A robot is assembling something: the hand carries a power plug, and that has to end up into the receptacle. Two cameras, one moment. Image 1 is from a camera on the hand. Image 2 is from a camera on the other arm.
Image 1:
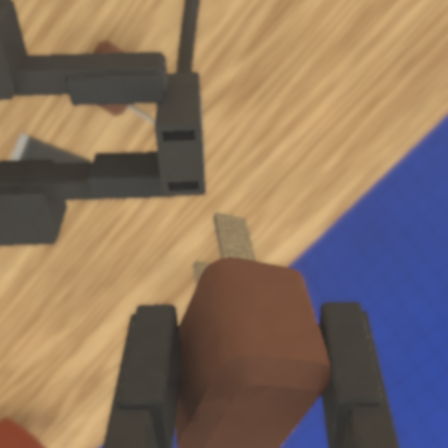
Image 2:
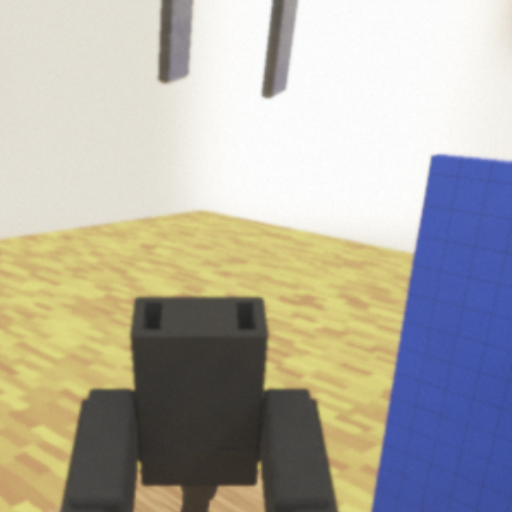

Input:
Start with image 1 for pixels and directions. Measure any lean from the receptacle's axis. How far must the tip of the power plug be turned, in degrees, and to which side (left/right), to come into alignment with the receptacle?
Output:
5 degrees, right

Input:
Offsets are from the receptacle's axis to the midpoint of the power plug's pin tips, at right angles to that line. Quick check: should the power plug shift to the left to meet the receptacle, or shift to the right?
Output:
It should shift to the left.

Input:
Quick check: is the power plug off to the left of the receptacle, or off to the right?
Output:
It's off to the right.

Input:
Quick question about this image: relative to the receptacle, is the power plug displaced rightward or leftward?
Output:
It's displaced rightward.

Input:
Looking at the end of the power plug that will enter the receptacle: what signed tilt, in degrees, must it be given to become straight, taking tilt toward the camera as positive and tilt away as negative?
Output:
-4°

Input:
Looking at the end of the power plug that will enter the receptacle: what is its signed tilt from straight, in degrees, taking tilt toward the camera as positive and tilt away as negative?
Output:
4°

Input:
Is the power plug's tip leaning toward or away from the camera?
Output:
It's leaning toward the camera.

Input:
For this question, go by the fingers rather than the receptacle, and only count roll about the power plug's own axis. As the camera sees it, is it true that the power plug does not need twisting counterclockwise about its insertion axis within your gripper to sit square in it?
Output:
No

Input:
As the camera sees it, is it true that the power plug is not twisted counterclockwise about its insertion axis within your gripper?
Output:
Yes

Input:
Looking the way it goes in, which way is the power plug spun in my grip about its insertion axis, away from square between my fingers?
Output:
Clockwise

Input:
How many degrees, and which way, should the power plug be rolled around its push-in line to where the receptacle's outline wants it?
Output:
22° counterclockwise.

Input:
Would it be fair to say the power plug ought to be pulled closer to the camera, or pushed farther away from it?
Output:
pulled

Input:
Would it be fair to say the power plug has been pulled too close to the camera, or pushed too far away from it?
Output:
pushed
